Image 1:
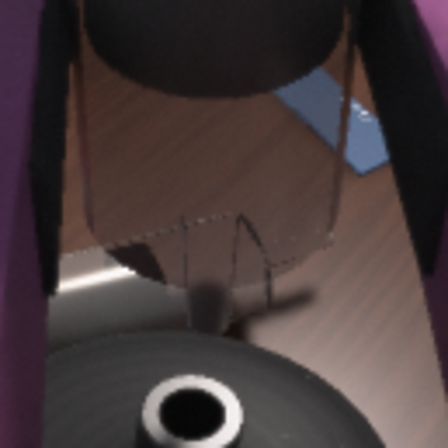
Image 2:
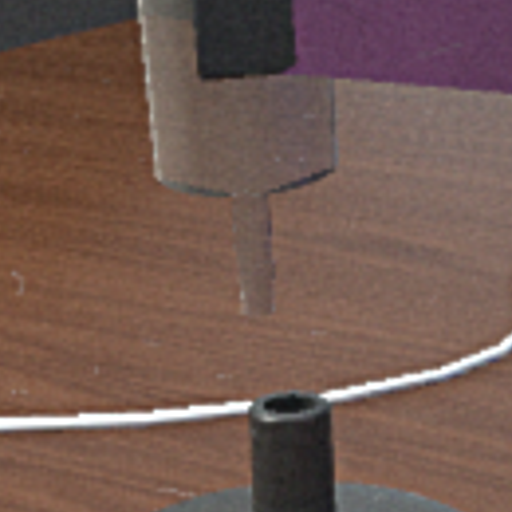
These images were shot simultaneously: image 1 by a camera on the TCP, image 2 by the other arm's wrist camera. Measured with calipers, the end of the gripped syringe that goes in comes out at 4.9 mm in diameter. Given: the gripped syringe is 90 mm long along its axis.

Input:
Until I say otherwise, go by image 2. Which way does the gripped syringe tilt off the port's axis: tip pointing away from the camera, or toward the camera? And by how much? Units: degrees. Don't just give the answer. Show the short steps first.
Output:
If it were straight, the gripped syringe would be seen about 73° from end-on
It's seen about 68° from end-on
Its tail end leans 73 - 68 = 5° toward the camera, so its tip points away from the camera
Final answer: 5° away
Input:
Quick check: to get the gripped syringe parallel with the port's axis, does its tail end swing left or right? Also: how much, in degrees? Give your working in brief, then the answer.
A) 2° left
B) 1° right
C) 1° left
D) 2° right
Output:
Tip at (258, 311)
20 mm back along its center line: (246, 152)
If it were straight, that would be at (250, 148)
The difference has a component of 4.9 px left
At about 8.57 px/mm, that's 4.9 / 8.57 = 0.6 mm
Its tail end leans asin(0.6 / 20) = 2° that way, so its tip points right
Final answer: D
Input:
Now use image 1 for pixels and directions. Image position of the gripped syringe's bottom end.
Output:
(208, 322)
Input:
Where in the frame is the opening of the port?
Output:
(192, 413)
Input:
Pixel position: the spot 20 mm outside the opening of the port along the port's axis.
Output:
(213, 300)
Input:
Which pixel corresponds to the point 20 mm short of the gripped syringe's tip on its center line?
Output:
(211, 180)
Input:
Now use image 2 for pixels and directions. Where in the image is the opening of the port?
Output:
(290, 404)
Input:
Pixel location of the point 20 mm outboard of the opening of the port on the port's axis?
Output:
(283, 246)
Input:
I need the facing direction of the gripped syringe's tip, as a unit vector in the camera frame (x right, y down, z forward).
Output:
[0.07, 0.89, 0.46]
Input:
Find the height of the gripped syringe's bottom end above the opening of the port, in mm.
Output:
12.0
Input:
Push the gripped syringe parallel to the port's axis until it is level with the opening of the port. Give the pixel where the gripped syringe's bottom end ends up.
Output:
(263, 404)
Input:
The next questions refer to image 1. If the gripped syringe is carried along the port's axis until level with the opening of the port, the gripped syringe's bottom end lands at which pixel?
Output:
(196, 387)
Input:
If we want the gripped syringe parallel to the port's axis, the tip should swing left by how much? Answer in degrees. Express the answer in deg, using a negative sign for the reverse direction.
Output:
5
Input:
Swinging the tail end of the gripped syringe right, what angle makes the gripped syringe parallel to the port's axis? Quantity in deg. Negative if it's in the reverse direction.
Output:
5
